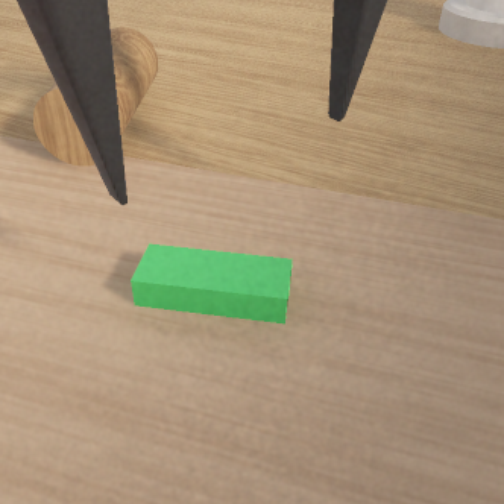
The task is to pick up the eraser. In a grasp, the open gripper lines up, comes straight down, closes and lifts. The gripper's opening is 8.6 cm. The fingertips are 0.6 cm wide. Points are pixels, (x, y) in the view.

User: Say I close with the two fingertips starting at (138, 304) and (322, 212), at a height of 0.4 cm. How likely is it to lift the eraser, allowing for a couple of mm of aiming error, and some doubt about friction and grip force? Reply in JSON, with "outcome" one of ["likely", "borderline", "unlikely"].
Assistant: {"outcome": "likely"}
